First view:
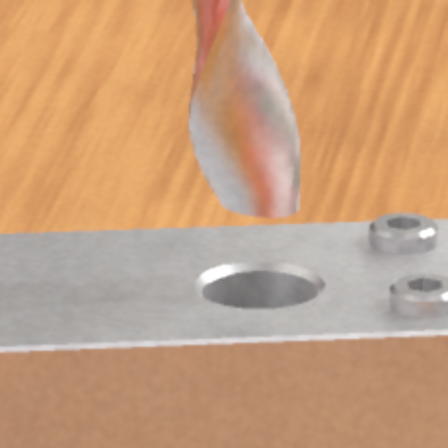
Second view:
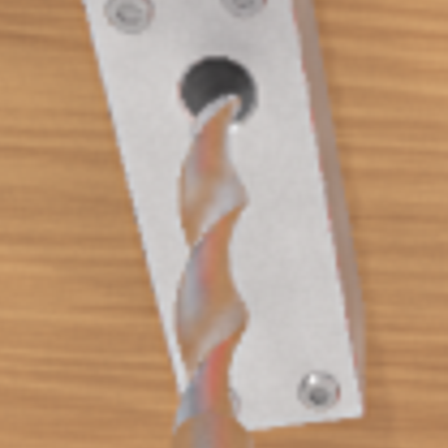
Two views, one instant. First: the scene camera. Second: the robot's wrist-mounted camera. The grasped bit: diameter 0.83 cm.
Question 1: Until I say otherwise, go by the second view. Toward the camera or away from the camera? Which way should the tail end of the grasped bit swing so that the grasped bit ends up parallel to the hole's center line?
Toward
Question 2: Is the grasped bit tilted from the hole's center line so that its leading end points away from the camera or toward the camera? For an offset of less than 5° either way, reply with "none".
Toward
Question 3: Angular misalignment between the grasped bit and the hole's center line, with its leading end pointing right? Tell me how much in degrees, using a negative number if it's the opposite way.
-4
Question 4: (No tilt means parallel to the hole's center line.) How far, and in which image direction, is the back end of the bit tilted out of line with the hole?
4° to the right
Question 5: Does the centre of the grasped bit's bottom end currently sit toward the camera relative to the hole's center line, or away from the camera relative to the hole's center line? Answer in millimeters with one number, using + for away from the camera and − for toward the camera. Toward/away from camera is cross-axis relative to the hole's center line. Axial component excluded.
0
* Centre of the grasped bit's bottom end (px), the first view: (258, 205)
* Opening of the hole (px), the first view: (259, 285)
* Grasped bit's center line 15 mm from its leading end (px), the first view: (221, 22)
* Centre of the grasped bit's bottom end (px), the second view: (214, 118)
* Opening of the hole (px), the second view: (217, 94)
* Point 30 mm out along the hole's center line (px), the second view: (203, 212)
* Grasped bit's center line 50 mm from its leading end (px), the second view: (211, 407)
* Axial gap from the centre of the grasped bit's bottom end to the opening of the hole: 7 mm
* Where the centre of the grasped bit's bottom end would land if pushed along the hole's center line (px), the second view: (217, 94)
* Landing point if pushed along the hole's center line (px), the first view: (259, 285)
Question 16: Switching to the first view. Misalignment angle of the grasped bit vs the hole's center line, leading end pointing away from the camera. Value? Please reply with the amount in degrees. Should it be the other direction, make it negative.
2
